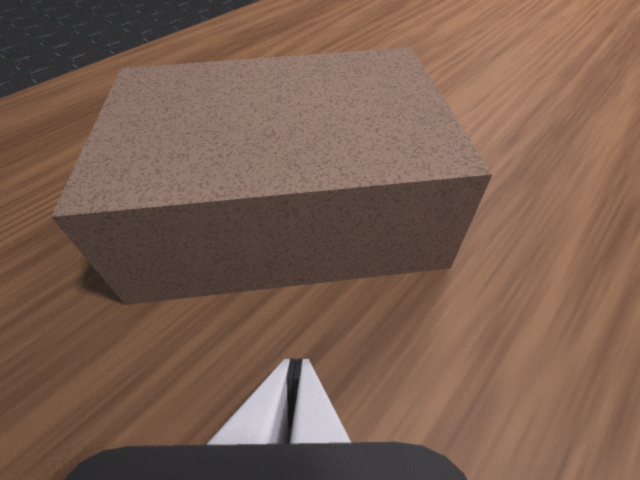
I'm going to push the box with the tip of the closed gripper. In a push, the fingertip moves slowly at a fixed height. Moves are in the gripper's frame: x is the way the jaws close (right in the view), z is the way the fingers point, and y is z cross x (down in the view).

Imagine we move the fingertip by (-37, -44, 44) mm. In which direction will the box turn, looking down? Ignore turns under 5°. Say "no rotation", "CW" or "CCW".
CW

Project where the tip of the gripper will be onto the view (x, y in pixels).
(221, 248)

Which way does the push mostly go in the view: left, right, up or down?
up

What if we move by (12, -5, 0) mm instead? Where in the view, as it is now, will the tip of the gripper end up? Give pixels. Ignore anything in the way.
(330, 366)
